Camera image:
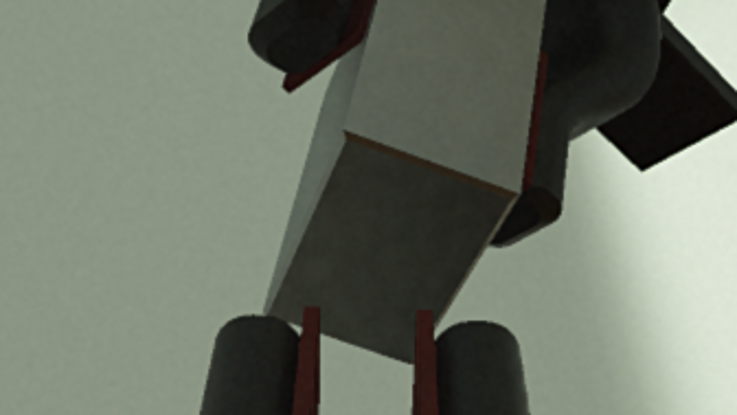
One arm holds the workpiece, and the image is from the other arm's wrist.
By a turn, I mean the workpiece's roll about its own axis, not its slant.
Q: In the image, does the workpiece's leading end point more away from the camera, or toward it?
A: toward
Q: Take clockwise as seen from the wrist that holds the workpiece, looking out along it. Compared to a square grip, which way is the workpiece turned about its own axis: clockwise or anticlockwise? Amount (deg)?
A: 26° clockwise
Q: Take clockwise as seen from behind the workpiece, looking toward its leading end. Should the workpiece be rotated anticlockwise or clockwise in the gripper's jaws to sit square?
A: anticlockwise
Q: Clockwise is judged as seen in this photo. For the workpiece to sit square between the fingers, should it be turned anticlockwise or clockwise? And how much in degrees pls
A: 26° clockwise
